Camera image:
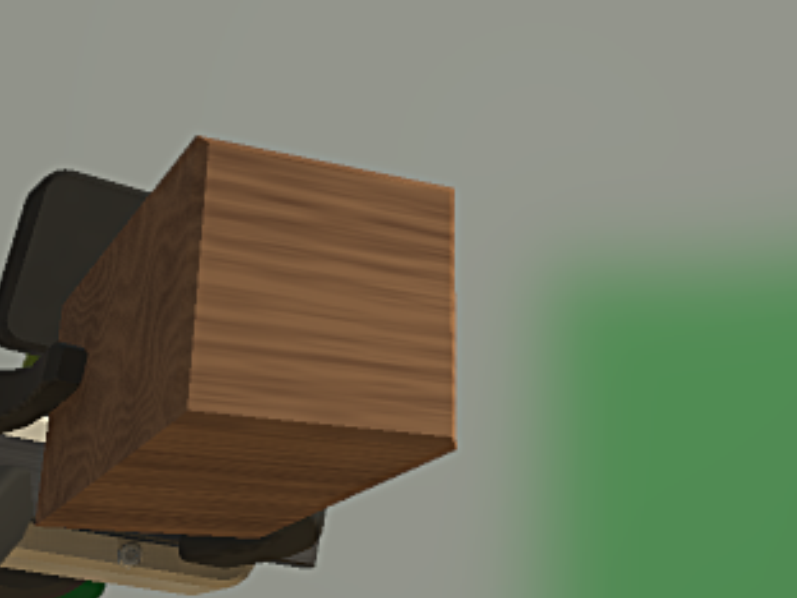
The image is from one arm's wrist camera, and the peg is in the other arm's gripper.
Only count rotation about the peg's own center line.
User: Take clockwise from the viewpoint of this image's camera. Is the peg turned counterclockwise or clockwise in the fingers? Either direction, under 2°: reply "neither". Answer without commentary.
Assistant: counterclockwise
